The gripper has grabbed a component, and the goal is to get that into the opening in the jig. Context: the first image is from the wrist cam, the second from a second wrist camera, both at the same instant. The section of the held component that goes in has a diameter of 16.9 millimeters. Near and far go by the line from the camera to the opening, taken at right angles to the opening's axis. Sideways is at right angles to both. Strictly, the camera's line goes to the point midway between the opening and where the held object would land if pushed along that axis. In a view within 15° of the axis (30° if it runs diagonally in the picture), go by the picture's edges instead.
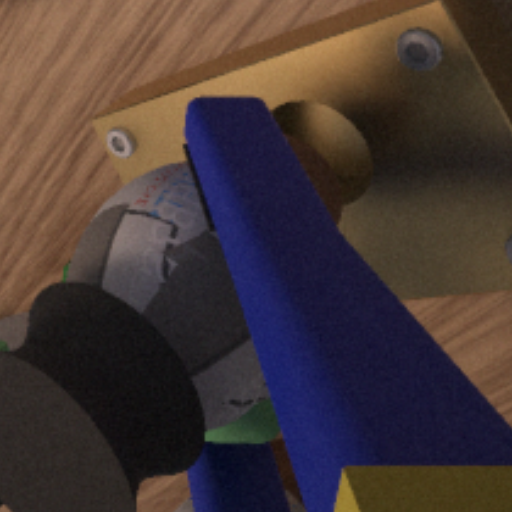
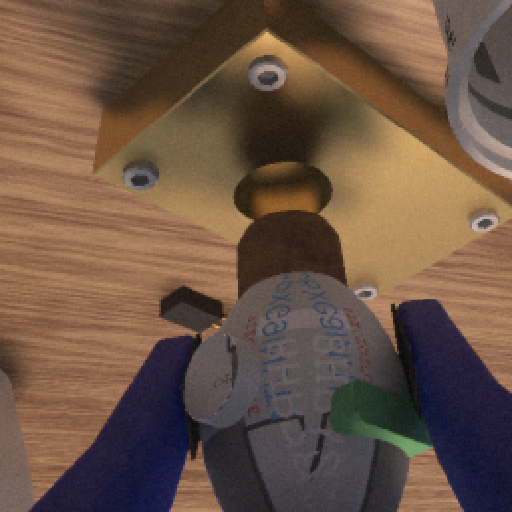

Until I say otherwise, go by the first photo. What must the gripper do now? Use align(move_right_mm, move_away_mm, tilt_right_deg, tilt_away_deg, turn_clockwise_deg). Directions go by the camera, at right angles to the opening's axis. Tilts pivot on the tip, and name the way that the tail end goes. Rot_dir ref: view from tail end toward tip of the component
align(0.0, 0.0, 0, 0, 0)
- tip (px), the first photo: (289, 181)
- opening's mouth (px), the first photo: (313, 154)
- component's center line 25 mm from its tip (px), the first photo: (203, 275)
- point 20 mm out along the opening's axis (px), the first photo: (253, 220)
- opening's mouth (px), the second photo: (283, 195)
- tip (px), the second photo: (287, 237)
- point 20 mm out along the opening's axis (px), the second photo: (294, 299)
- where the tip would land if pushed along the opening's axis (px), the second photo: (283, 195)
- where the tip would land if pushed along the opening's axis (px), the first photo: (313, 154)
